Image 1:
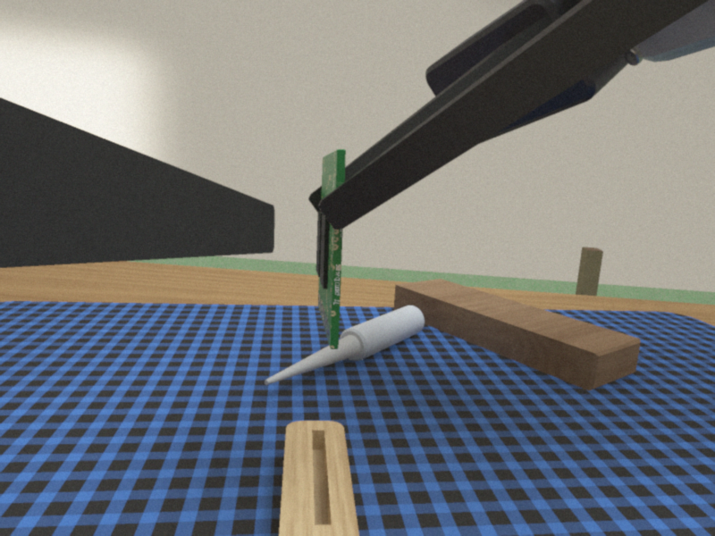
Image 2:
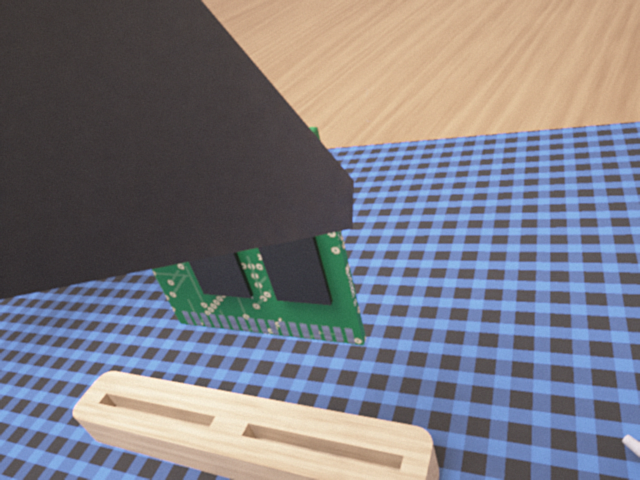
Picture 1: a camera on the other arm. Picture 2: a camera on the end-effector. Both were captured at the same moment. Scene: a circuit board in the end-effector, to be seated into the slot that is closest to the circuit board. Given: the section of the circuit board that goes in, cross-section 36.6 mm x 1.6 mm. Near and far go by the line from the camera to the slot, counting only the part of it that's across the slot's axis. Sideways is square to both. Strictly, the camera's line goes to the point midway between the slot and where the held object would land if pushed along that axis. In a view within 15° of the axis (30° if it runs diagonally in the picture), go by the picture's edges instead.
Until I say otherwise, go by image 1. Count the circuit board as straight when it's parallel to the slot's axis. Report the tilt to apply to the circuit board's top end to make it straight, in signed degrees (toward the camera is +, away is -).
+3°
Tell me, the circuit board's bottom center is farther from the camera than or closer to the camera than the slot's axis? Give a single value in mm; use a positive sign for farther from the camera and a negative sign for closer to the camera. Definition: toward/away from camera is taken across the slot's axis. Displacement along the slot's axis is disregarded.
0.8
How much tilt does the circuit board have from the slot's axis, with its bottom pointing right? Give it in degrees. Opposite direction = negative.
0
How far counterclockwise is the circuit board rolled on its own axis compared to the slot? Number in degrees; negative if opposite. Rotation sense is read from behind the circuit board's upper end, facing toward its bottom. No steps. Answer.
2
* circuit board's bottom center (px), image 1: (326,324)
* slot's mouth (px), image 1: (320,470)
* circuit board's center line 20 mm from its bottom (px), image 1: (329,237)
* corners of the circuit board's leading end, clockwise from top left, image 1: (317,305), (324,305), (338,349), (330,349)
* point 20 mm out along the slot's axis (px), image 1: (323,393)
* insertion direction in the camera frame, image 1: [-0.05, 0.98, 0.21]
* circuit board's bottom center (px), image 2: (267,331)
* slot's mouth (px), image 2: (317,445)
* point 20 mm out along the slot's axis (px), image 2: (290,388)
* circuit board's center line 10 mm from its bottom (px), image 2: (250,290)
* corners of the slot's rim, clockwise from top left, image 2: (248,422), (403,455), (399,471), (241,435)
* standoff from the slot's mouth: 36.8 mm
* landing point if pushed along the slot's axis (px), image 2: (320,446)
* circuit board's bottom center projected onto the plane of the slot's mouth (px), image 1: (320,468)
